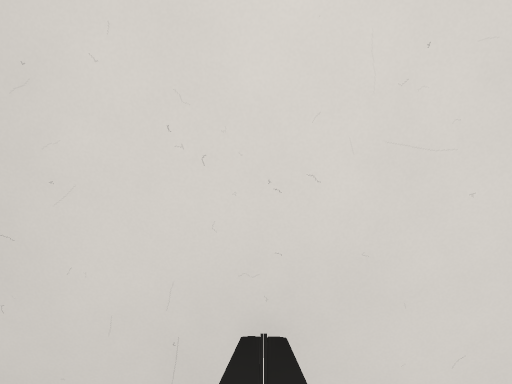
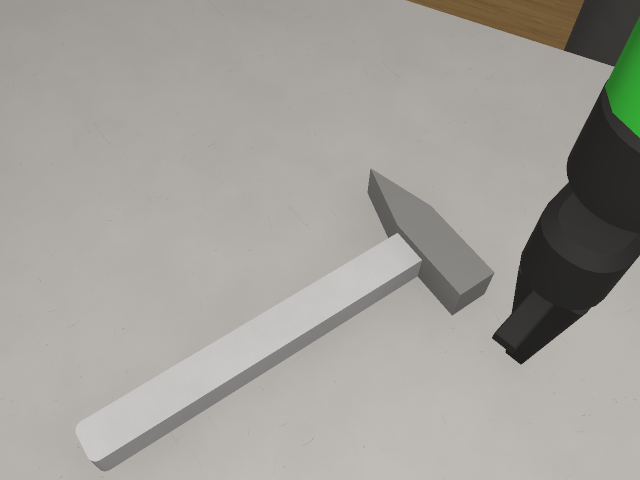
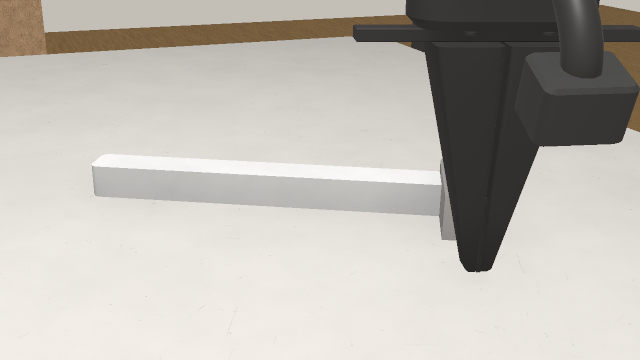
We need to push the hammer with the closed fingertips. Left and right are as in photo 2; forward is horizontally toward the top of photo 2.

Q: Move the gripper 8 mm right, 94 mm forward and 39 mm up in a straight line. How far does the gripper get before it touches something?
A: All the way
